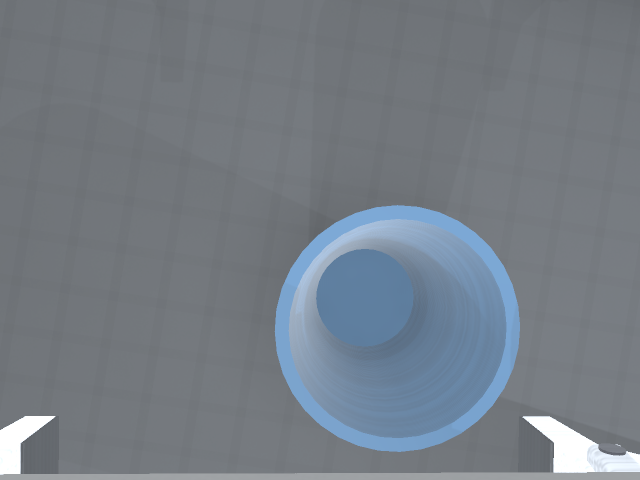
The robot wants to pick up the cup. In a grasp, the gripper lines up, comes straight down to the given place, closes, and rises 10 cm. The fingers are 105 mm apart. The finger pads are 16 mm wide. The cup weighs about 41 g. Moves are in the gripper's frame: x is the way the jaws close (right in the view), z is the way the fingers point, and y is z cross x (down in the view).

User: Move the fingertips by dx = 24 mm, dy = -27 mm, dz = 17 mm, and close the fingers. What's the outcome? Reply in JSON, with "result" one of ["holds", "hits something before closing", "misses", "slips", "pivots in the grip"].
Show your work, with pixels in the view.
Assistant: Open fingertips: [185, 318] and [584, 321]
Their height above the table: 68 mm
Way in: clear.
The fingers overlap it by 5 mm from their tips.
Width at the pads: 61 mm
Once gripped, the pads press on it head-on.
Weight: about 41 g
Center of mass: [376, 308], 3 mm horizontally from the middle of where it's gripped
The pads can hold that.
Answer: {"result": "holds"}
